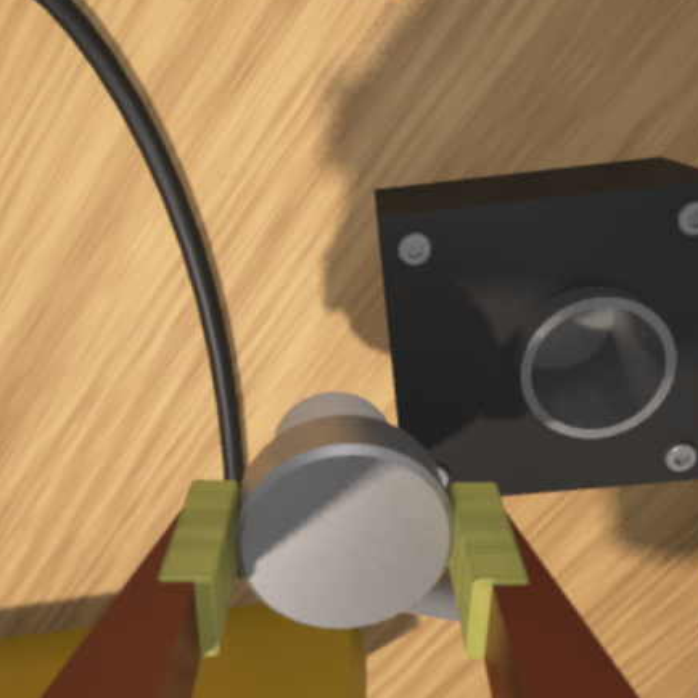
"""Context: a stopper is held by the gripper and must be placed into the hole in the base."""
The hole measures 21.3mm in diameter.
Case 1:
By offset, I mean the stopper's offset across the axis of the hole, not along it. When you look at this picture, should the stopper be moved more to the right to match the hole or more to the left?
right
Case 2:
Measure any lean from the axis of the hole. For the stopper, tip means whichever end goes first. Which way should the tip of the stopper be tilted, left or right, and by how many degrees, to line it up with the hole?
Right, 6 degrees
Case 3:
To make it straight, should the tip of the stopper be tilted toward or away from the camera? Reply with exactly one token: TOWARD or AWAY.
AWAY
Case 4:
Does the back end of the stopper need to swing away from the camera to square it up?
No
